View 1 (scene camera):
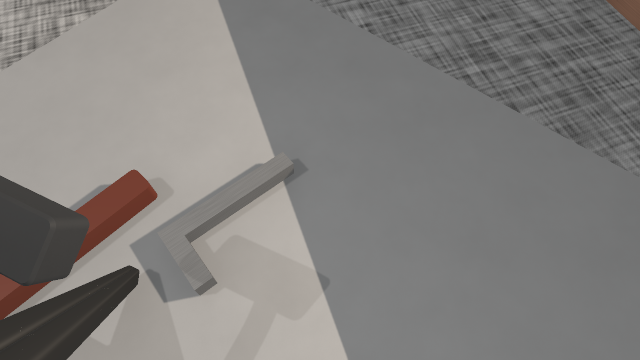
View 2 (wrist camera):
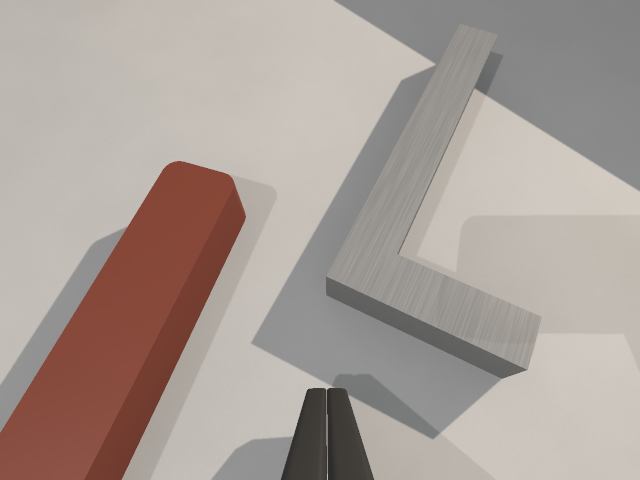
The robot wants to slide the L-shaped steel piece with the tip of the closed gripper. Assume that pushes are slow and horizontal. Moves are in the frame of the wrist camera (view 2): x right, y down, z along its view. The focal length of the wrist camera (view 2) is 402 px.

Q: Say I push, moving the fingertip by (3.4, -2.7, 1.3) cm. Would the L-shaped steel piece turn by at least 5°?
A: Yes.
